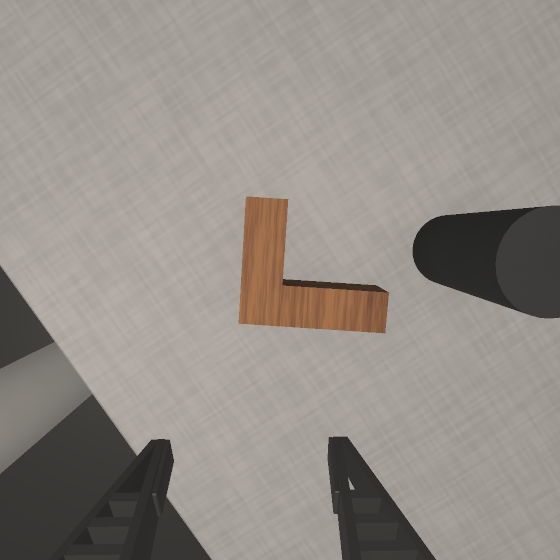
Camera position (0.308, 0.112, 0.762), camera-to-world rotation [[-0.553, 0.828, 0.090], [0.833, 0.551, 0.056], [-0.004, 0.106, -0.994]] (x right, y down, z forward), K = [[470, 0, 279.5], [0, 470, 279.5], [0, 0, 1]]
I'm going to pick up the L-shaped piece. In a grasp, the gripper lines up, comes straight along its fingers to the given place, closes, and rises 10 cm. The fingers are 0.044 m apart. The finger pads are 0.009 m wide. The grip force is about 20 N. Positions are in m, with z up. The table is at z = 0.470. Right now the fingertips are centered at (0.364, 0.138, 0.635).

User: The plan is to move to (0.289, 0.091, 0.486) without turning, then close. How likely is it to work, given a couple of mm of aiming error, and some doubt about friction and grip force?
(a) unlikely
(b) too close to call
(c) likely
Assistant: c

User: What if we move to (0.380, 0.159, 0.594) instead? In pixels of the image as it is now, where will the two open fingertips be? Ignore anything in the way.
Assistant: (222, 461) and (340, 460)

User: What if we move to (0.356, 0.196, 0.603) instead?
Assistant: (343, 477) and (467, 475)

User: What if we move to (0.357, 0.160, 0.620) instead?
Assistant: (253, 445) and (393, 443)

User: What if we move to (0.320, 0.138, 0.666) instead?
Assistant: (250, 351) and (461, 347)

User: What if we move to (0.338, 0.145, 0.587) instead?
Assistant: (253, 344) and (369, 342)

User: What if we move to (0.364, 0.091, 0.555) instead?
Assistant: (124, 310) and (222, 308)

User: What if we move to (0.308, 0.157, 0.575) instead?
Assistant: (322, 293) and (432, 291)
